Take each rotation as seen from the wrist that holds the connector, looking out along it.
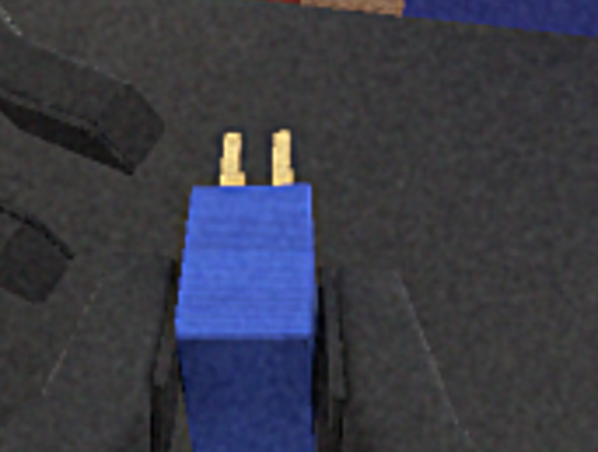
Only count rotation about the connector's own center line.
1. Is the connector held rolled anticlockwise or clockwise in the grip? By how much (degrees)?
6° anticlockwise
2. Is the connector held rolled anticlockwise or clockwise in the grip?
Anticlockwise
